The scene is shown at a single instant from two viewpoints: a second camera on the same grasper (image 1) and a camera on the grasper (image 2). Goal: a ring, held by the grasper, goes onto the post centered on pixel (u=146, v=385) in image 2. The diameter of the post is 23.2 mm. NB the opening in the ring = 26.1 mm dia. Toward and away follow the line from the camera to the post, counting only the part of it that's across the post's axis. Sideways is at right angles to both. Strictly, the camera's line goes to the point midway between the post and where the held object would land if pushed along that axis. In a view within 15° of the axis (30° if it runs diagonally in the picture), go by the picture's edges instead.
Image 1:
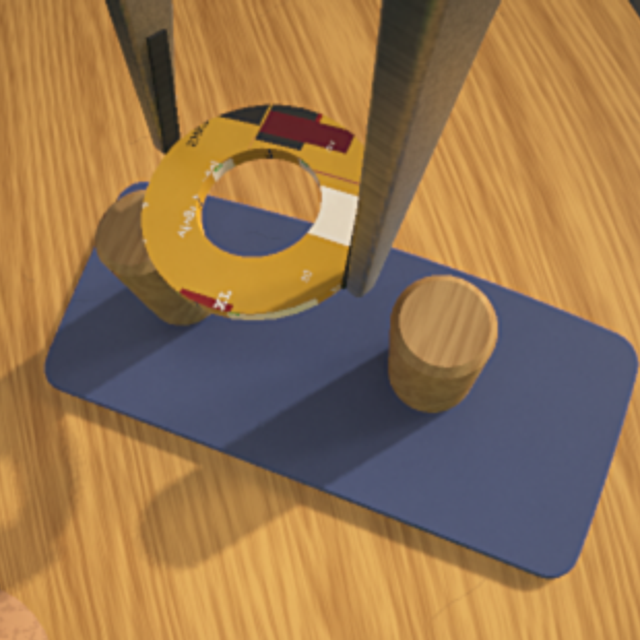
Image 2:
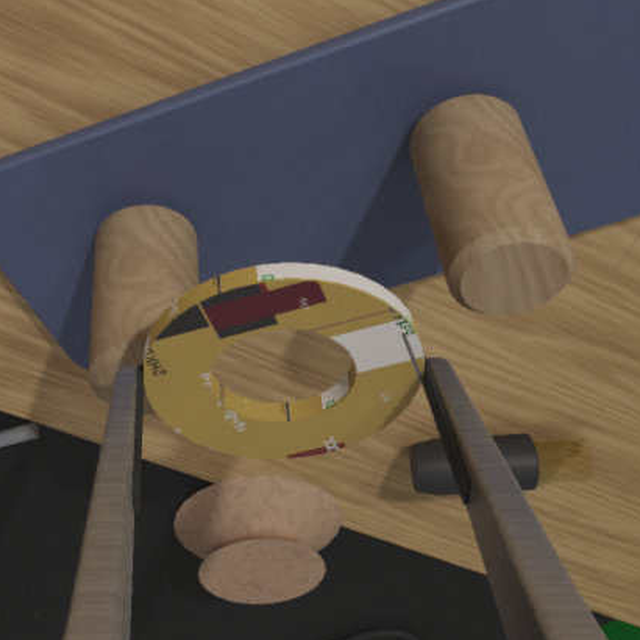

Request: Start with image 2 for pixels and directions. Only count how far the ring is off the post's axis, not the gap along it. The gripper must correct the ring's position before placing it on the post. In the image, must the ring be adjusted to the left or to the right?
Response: To the left

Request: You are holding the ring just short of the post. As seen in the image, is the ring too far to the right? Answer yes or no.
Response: Yes

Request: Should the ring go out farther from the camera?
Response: Yes
